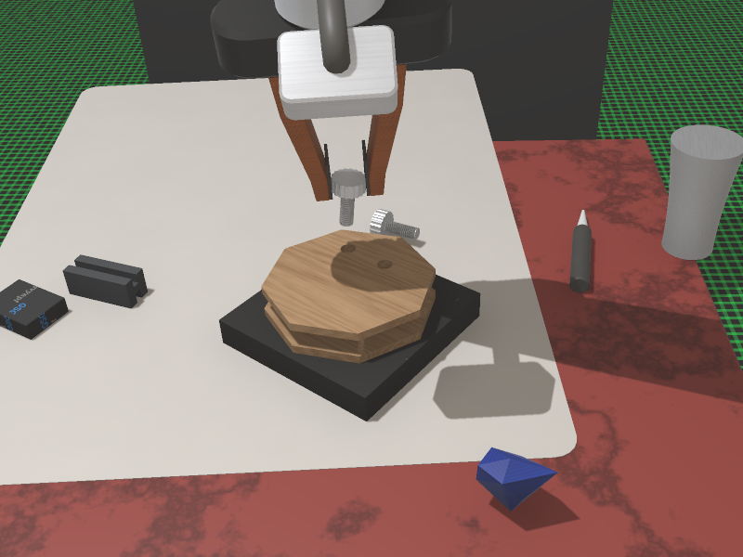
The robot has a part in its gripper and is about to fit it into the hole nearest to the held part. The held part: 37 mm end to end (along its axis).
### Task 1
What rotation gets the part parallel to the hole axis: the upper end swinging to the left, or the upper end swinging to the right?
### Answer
left

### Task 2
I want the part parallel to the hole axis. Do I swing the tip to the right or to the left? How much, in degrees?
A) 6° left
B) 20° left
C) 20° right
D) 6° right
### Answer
D

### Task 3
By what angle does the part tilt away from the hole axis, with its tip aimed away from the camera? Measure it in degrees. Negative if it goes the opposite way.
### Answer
1

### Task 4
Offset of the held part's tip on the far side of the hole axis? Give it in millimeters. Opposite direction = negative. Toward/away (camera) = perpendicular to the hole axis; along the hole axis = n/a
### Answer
-5.3

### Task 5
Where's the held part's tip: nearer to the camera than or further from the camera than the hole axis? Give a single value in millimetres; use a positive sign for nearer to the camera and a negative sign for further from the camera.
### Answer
5.3
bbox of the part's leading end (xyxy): [339, 219, 353, 226]
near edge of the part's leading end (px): [346, 226]
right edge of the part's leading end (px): [353, 223]
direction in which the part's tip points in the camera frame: [-0.06, 0.79, 0.61]
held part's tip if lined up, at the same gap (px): [346, 218]
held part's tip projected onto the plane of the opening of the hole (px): [348, 252]
